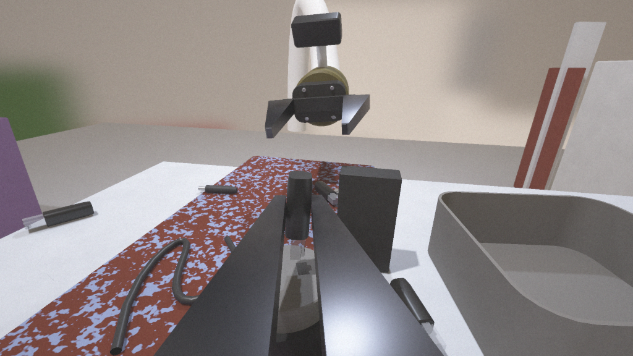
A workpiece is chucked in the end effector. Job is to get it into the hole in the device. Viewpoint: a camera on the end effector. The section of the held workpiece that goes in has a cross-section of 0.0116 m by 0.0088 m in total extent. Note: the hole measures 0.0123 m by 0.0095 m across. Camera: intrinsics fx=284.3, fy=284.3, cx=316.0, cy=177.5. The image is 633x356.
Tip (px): (295, 254)
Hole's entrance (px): (302, 268)
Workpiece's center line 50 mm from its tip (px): (300, 181)
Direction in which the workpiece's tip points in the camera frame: [-0.08, 0.93, 0.35]
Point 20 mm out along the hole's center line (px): (302, 242)
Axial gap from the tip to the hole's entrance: 12.4 mm
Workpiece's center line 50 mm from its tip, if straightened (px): (295, 181)
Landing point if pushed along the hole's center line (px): (295, 270)
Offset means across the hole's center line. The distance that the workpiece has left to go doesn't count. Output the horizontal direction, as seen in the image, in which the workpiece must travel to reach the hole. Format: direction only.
right
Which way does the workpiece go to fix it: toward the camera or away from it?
Away from the camera, 1.8 mm.
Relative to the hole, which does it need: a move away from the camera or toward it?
away
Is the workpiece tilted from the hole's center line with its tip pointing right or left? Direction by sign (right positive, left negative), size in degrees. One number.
-3
